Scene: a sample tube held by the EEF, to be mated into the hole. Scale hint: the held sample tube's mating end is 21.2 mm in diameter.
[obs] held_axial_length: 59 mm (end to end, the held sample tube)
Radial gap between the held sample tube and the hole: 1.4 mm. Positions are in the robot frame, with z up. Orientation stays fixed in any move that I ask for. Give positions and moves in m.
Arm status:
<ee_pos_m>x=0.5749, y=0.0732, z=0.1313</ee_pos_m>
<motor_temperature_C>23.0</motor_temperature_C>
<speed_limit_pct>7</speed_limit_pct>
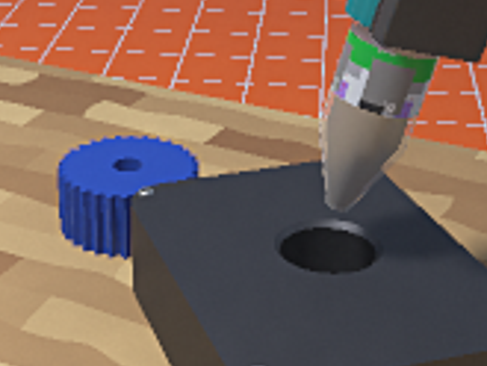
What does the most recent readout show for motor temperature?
23.0 C

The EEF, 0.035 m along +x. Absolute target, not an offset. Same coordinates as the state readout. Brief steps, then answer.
Now at x=0.5749, y=0.0732, z=0.1313
Move by x=0.0350, y=0.0000, z=0.0000
x: 0.5749 + 0.0350 = 0.6099
y: 0.0732 + 0.0000 = 0.0732
z: 0.1313 + 0.0000 = 0.1313
So: x=0.6099, y=0.0732, z=0.1313
